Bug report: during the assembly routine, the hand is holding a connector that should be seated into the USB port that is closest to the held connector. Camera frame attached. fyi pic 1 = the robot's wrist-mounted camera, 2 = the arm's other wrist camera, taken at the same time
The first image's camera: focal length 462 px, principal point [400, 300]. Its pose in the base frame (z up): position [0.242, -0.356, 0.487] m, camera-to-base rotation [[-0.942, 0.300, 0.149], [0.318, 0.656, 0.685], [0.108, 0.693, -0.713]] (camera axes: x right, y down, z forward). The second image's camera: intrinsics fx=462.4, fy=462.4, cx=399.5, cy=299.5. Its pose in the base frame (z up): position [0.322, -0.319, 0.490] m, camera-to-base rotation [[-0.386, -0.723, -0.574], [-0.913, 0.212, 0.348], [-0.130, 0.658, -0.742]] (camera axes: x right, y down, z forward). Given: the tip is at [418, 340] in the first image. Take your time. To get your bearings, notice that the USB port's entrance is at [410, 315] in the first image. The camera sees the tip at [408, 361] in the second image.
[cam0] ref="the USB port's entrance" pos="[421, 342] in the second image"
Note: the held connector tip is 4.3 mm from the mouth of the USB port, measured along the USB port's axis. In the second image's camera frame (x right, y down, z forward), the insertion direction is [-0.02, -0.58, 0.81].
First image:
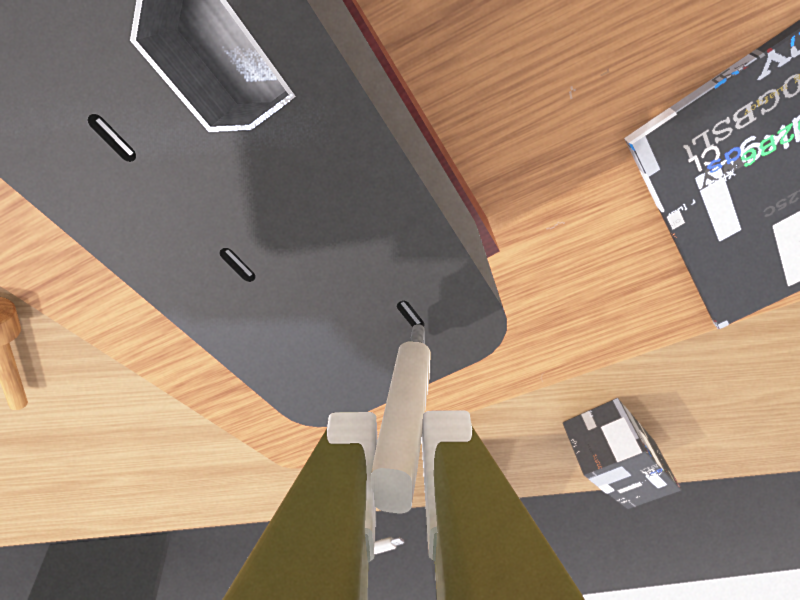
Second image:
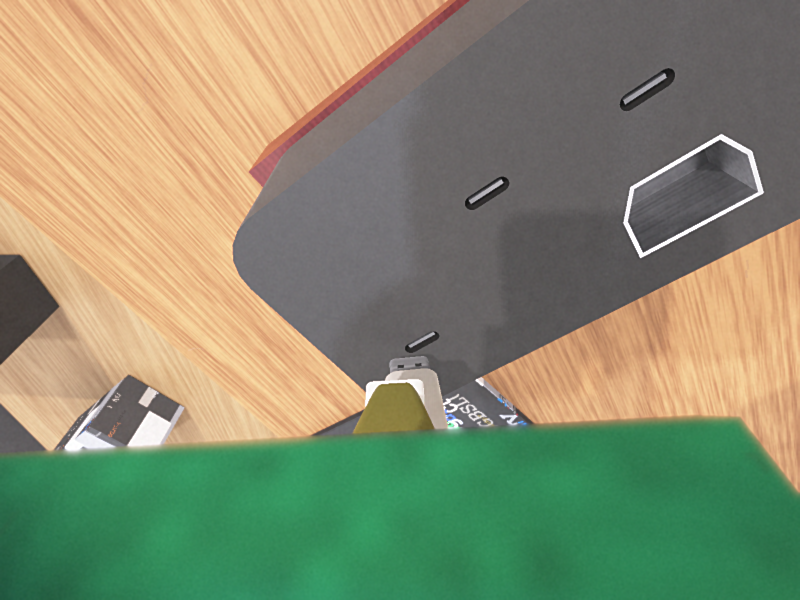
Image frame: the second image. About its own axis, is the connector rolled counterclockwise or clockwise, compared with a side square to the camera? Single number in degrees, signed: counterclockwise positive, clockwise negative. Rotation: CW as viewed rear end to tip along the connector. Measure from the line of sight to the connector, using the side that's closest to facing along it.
-2
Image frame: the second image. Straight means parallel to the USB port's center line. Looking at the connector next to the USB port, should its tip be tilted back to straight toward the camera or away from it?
Its tip should be tilted back toward the camera.
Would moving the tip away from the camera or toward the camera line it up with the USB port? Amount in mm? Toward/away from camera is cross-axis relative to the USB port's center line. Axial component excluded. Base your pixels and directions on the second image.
Toward, 1 mm
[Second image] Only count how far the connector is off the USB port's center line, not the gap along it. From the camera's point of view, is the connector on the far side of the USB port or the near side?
The far side
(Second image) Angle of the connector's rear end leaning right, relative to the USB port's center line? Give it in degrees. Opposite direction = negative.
3
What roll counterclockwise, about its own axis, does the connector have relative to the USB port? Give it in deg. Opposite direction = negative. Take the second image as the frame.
-32
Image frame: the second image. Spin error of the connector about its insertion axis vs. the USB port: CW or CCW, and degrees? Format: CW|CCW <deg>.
CW 32
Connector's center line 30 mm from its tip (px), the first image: [397, 459]
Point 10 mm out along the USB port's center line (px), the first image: [412, 347]
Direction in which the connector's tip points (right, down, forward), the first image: [0.14, -0.53, 0.83]
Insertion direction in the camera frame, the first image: [-0.01, -0.58, 0.81]
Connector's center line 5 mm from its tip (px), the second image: [410, 375]
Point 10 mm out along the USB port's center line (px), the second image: [424, 374]
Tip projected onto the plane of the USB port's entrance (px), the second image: [408, 348]
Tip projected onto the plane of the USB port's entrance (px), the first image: [417, 326]
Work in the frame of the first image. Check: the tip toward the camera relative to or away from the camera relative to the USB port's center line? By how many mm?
Away, 3 mm
